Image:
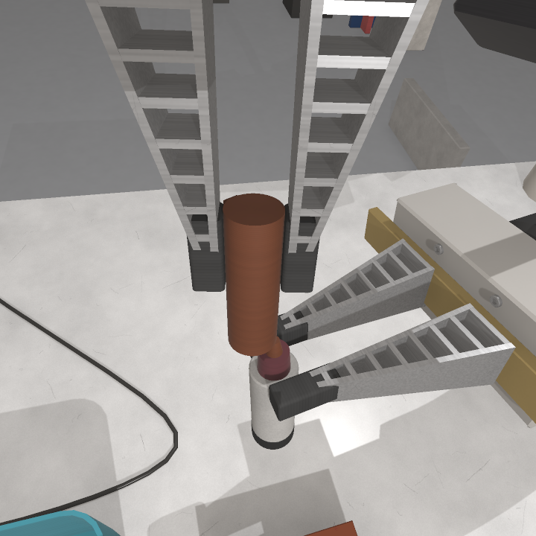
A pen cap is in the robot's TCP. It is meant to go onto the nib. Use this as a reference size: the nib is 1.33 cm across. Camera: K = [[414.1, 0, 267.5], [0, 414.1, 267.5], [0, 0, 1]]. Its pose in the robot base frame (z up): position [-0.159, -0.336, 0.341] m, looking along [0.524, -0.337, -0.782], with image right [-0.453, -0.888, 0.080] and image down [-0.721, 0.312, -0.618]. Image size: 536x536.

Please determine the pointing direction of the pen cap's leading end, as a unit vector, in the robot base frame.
[-0.22, 0.06, -0.97]
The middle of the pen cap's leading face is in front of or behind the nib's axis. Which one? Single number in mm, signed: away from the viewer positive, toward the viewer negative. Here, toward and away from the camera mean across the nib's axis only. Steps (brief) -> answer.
Leading end at (252, 337), nib at (274, 339)
Gap along the axis ≈ 2.1 mm
Pushed straight on, it lands at (252, 341)
Its miss has a component of 1.0 px toward the viewer
Scale that way ≈ 2.18 px/mm
Offset = 1.0 / 2.18 = 0.5 mm
Answer: -0.5
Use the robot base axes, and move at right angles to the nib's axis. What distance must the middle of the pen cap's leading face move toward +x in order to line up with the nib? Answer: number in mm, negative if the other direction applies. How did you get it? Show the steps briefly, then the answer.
Move to the right ≈ 7.9 mm, along [-0.44, -0.90, 0.08]
Move away from the viewer ≈ 0.5 mm, along [0.88, -0.44, -0.17]
x: 7.9 × -0.44 + 0.5 × 0.88 = -3.0 mm
Answer: -3.0
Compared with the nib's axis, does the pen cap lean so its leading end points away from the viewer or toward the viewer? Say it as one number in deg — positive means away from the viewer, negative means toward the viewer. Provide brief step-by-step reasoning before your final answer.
If it were straight, the pen cap would be seen about 39° from end-on
It's seen about 41° from end-on
Its rear end leans 41 - 39 = 2° away from the viewer, so its leading end points toward the viewer
Answer: -2
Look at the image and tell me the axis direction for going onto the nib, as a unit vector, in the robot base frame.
[-0.19, 0.01, -0.98]
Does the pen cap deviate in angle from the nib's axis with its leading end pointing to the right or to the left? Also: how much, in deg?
2° left
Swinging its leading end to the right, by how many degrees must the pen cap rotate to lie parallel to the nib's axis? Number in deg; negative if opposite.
+2
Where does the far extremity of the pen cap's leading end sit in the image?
(252, 319)
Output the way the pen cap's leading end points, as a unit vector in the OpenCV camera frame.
[-0.03, 0.78, 0.63]
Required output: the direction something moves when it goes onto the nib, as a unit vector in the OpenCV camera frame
[0.00, 0.75, 0.67]
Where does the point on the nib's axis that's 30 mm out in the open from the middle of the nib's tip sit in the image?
(275, 280)
